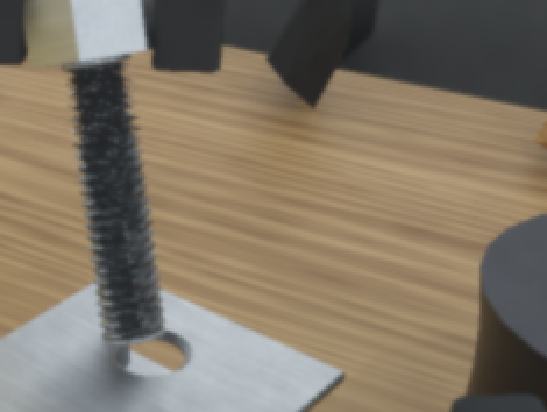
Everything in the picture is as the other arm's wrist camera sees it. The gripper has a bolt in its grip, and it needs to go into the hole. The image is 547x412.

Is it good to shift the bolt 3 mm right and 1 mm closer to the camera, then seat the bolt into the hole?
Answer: No. Swing the bolt's back end 10° right and 19° closer to the camera, pivoting on its tip. Then make that move, and guide it straight in.

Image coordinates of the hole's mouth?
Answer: [150, 350]

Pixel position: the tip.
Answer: [134, 336]

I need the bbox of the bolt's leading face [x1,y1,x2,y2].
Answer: [102, 327, 166, 345]

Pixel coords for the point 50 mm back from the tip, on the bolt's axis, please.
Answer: [91, 34]

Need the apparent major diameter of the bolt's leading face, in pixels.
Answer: 64 px

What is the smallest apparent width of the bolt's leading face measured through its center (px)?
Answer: 16 px

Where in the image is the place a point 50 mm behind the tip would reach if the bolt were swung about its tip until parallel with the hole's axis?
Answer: [146, 48]

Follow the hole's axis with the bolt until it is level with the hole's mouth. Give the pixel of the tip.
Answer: [133, 346]

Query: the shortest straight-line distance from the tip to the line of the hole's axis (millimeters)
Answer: 3 mm
